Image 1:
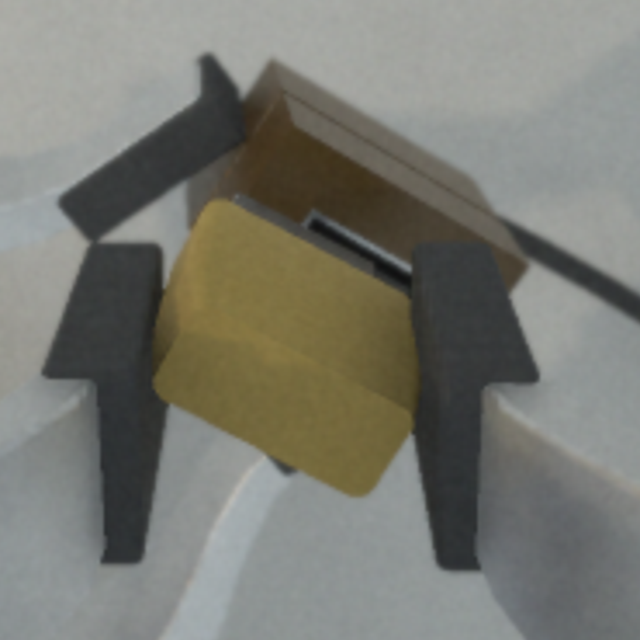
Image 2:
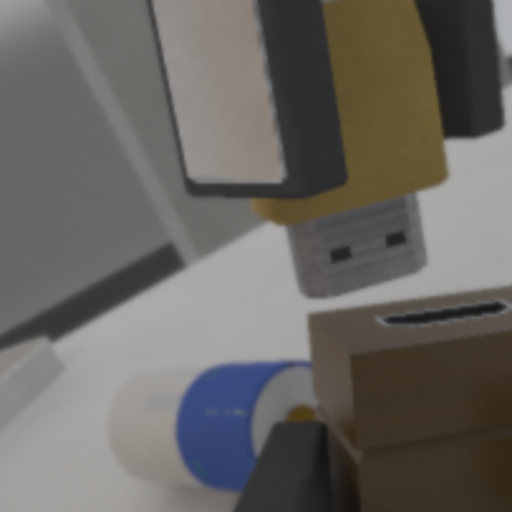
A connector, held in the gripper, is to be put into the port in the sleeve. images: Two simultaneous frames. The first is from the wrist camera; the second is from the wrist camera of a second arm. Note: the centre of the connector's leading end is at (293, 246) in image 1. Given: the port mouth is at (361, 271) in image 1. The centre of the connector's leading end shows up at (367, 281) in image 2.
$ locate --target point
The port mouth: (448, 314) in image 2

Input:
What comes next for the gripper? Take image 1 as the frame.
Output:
Swing the connector's back end 6.8 deg to the right and 4.1 deg further from the camera, pivoting on its tip. Turn it 4.6 deg clockwise, as seen from its back end. Shift the connector 5.4 mm to the right and 6.9 mm further from the camera. Then guide it straight in.
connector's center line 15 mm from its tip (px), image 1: (288, 318)
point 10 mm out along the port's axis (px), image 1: (379, 320)
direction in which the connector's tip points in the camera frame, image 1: [0.10, -0.27, 0.96]
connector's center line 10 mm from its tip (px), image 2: (350, 190)
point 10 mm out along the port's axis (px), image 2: (443, 224)
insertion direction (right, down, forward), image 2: [0.07, 0.97, 0.24]
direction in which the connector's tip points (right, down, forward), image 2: [0.18, 0.93, 0.31]
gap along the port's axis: 4.8 mm
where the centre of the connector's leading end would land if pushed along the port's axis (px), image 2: (370, 324)
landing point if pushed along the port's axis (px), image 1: (288, 225)
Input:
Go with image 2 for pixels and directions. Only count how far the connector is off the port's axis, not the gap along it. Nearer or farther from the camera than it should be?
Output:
nearer
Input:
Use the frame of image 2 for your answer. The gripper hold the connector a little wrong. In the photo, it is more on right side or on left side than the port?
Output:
Left side
